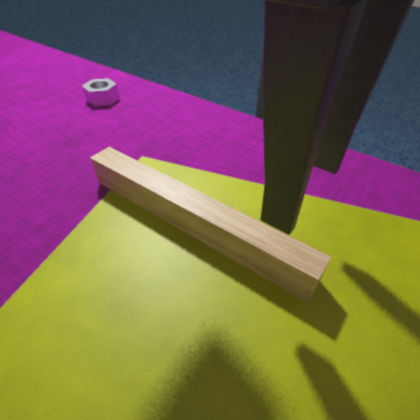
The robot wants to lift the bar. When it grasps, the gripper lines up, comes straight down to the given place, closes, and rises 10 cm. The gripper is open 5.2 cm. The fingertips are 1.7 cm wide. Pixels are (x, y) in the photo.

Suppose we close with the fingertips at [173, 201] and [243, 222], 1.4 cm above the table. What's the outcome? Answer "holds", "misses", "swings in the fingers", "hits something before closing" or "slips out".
hits something before closing
